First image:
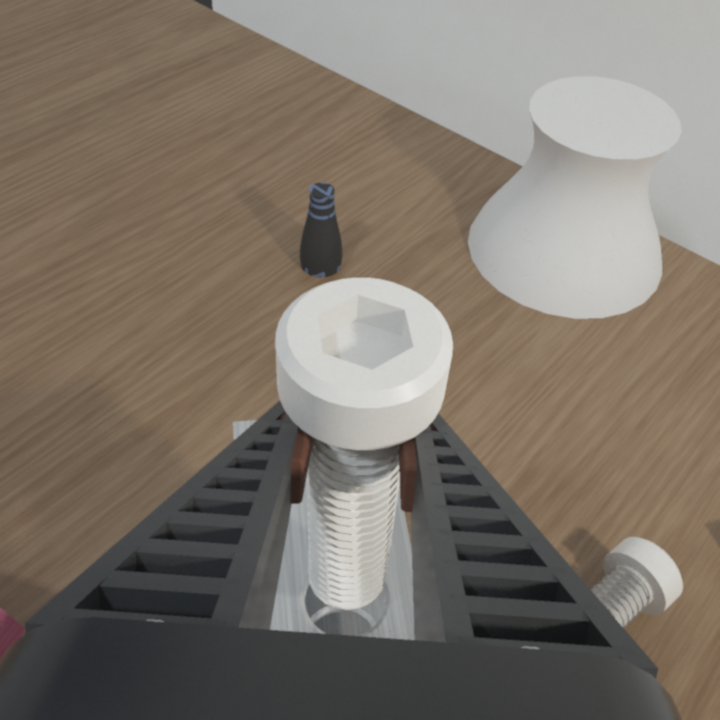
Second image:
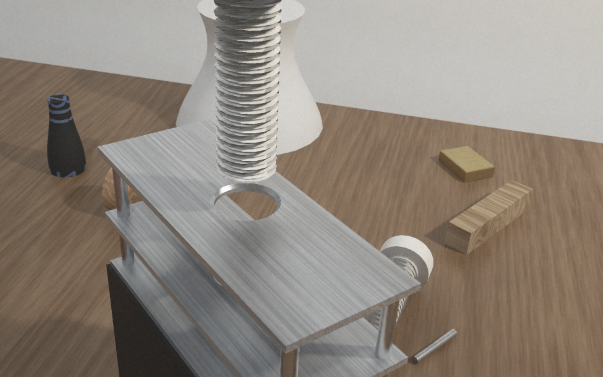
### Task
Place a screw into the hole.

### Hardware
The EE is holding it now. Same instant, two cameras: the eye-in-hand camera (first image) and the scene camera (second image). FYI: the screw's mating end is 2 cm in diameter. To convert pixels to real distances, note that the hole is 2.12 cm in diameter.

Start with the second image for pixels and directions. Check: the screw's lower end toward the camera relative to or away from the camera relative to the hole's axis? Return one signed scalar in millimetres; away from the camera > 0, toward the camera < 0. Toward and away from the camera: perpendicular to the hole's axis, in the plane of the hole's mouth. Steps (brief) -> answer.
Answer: The second image: bottom at (246, 168), hole at (245, 201)
The first image: bottom at (347, 574), hole at (344, 596)
Let g be the gap along the axis, d the offset away from the second image's camera, and s the offset to the right in the second image
s ≈ 0.1 mm
In the second image it looks 10.5 mm out along the axis: 0.84 g + 0.54 d = 10.5
In the first image it looks 5.5 mm out along the axis: 0.44 g + 0.84 d - 0.33 s = 5.5
Solving: g = 12.5 mm, d = 0.1 mm
So: +0.1

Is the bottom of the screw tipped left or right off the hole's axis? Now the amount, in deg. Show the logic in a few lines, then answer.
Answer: Bottom at (246, 168)
50 mm back along its center line: (247, 18)
If it were straight, that would be at (247, 18)
The difference has a component of 0.1 px left
At about 3.48 px/mm, that's 0.1 / 3.48 = 0.0 mm
Its upper end leans asin(0.0 / 50) = 0° that way
So: 0°
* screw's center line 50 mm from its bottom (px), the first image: (355, 460)
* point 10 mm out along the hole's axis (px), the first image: (346, 579)
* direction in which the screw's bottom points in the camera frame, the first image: [-0.05, 0.67, 0.74]
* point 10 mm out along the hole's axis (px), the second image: (246, 175)
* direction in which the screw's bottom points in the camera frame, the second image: [-0.05, 0.85, 0.52]
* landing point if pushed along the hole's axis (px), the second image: (246, 200)
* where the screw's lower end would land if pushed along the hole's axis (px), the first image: (345, 596)
